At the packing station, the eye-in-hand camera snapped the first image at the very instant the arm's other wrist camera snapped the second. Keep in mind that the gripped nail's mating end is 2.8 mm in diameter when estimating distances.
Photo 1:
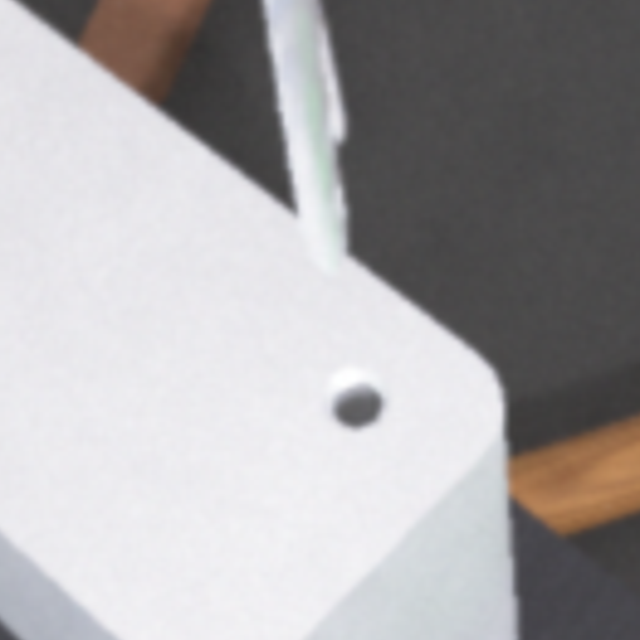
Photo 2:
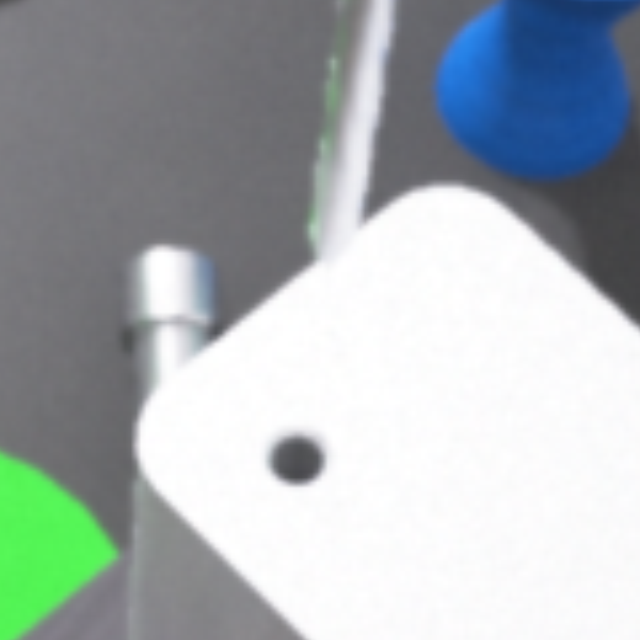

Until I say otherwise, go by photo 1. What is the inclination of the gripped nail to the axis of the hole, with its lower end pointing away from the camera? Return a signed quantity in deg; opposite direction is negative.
-1
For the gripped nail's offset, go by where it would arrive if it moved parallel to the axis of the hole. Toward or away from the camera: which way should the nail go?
Away from the camera
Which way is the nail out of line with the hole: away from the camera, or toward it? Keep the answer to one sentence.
It is out of line toward the camera.
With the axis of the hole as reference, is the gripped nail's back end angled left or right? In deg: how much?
right, 1 deg
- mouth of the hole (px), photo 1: (356, 400)
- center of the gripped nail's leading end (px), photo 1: (330, 275)
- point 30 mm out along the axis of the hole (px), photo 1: (316, 195)
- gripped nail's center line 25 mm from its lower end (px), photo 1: (298, 52)
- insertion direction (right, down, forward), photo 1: [0.14, 0.45, 0.89]
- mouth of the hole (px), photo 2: (298, 456)
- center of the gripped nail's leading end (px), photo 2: (327, 270)
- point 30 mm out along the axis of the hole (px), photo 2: (342, 227)
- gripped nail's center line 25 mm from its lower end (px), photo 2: (362, 32)
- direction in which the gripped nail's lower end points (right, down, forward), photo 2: [-0.11, 0.44, 0.89]
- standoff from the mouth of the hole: 22.4 mm
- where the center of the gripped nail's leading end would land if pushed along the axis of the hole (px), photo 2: (296, 435)
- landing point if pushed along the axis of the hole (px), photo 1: (358, 419)
